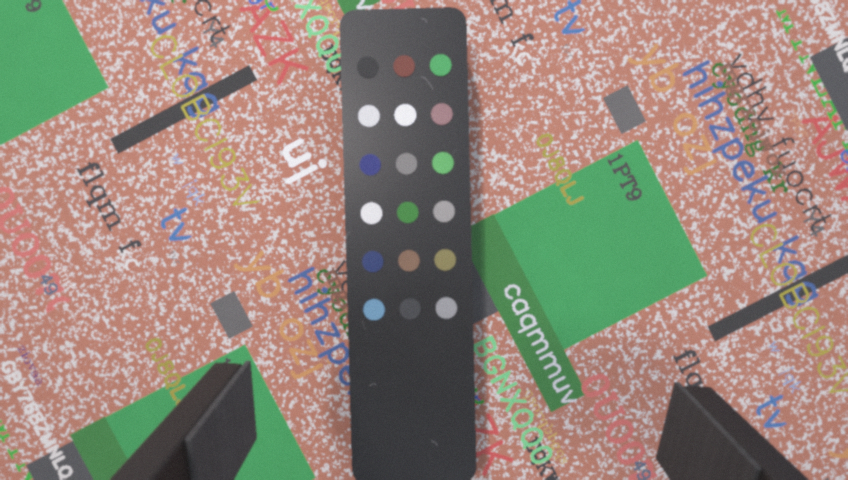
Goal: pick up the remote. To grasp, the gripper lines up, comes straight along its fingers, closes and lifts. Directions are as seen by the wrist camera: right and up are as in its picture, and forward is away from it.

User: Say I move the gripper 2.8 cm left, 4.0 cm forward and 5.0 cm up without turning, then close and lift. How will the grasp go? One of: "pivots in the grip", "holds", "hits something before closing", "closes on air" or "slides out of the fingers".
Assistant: holds

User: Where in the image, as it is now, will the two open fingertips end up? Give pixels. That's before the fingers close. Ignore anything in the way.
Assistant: (220, 210) and (514, 224)

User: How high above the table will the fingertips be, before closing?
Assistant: 1.0 cm
